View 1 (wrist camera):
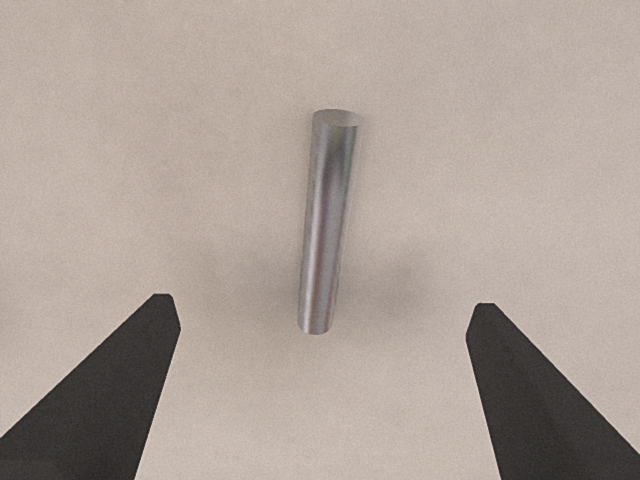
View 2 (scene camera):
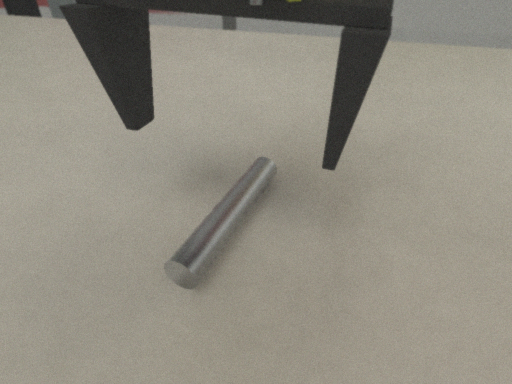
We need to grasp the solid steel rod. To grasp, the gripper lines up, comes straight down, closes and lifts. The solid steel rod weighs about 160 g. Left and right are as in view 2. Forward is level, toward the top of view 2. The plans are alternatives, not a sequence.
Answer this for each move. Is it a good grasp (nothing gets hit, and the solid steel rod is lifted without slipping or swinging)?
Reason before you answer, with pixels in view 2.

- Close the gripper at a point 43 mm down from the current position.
Open fingertips: (159, 194) and (312, 233)
Their height above the table: 7 mm
Way in: clear.
The fingers overlap it by 9 mm from their tips.
Width at the pads: 17 mm
Once gripped, the pads press on it head-on.
Weight: about 160 g
Center of mass: (231, 211), 0 mm horizontally from the middle of where it's gripped
The pads can hold that.
Answer: Yes

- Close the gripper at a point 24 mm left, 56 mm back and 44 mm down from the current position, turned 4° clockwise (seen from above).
Open fingertips: (80, 267) and (265, 350)
Their height above the table: 6 mm
Way in: clear.
Between the pads: nothing. They close 6 mm to the side of it.
Answer: No

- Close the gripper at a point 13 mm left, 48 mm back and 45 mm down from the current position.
Open fingertips: (106, 260) and (295, 322)
Their height above the table: 6 mm
Way in: clear.
The fingers overlap it by 11 mm from their tips.
Width at the pads: 16 mm
Once gripped, the pads press on it head-on.
Weight: about 160 g
Center of mass: (231, 211), 46 mm horizontally from the middle of where it's gripped
The pads can hold that.
Answer: Yes

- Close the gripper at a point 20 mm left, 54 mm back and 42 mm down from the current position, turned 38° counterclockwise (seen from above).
Open fingertips: (48, 327) and (274, 269)
Their height above the table: 9 mm
Way in: clear.
The fingers overlap it by 8 mm from their tips.
They only catch its edge, so the first finger pushes it aside.
Answer: No

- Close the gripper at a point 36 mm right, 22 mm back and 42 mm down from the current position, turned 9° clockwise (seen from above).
Open fingertips: (225, 211) and (399, 278)
Their height above the table: 9 mm
Way in: a finger hits the solid steel rod at (231, 194).
Answer: No

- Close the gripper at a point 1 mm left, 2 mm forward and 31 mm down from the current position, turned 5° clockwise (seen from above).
Open fingertips: (159, 170) and (310, 217)
Their height above the table: 19 mm
Way in: clear.
Between the pads: nothing. They close 3 mm short of it.
Answer: No

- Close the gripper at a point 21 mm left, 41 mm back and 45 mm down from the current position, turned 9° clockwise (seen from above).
Open fingertips: (106, 239) and (267, 320)
Their height above the table: 6 mm
Way in: clear.
The fingers overlap it by 11 mm from their tips.
Width at the pads: 16 mm
Once gripped, the pads press on it head-on.
Weight: about 160 g
Center of mass: (231, 211), 44 mm horizontally from the middle of where it's gripped
The pads can hold that.
Answer: Yes

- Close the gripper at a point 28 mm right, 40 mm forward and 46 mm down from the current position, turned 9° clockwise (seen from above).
Open fingertips: (219, 158) and (345, 197)
Their height above the table: 5 mm
Way in: clear.
The fingers overlap it by 12 mm from their tips.
Width at the pads: 16 mm
Once gripped, the pads press on it head-on.
Weight: about 160 g
Center of mass: (231, 211), 45 mm horizontally from the middle of where it's gripped
The pads can hold that.
Answer: Yes
